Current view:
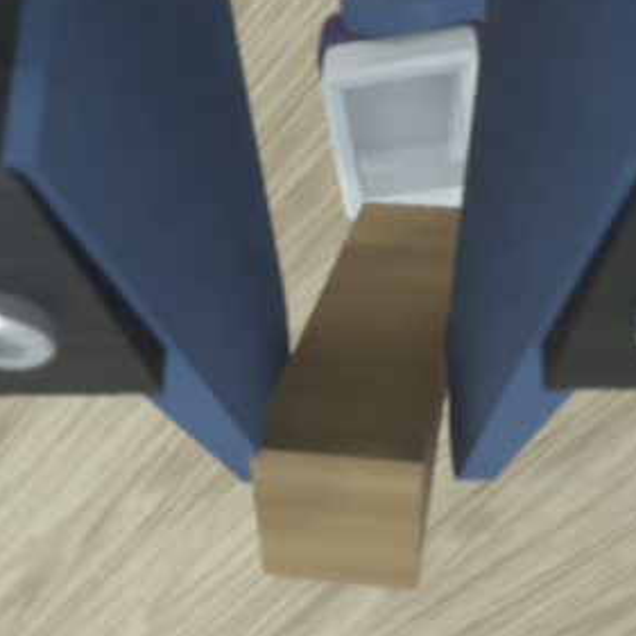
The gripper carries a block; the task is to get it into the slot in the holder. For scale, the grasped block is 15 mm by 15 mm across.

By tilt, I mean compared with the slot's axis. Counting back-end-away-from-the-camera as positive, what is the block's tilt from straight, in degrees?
-9.8 degrees
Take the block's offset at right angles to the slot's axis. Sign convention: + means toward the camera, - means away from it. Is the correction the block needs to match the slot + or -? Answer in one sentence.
The correction is +.
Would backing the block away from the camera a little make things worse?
Yes
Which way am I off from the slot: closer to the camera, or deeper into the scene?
Deeper into the scene.
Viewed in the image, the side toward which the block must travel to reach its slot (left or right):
Left
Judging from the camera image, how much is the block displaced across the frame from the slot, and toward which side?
0.7 mm toward the right
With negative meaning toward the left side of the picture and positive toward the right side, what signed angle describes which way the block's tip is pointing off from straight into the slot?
+6.6°
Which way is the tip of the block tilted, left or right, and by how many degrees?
Right, 6.6 degrees
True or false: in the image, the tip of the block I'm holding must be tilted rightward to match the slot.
False
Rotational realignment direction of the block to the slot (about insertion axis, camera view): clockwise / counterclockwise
counterclockwise
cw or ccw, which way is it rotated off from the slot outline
cw
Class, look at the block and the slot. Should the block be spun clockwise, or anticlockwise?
anticlockwise
